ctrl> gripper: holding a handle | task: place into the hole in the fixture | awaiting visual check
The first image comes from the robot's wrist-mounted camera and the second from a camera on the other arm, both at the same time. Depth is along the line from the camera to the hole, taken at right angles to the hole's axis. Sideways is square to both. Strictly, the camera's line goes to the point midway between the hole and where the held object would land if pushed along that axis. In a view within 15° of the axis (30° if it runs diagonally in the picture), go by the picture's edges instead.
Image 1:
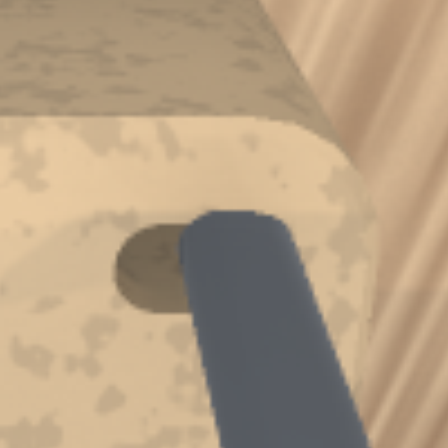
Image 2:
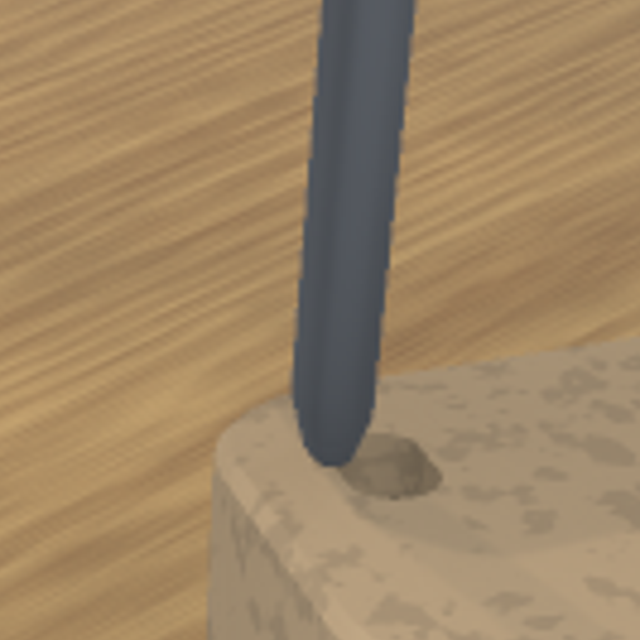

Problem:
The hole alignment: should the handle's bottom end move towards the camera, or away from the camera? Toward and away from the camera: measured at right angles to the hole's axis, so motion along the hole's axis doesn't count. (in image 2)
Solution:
towards
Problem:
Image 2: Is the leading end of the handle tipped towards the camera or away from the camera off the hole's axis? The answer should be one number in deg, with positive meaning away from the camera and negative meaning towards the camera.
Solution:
1
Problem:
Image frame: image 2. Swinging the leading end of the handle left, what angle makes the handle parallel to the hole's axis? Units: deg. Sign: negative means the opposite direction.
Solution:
-1
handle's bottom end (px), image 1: (230, 228)
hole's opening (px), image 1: (185, 269)
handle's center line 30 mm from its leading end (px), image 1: (277, 389)
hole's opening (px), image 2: (383, 465)
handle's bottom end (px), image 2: (327, 450)
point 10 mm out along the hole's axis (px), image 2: (394, 343)
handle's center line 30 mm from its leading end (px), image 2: (362, 63)
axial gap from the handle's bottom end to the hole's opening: 0.2 mm
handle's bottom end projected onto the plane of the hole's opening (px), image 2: (327, 453)
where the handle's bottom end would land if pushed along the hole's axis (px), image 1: (229, 227)
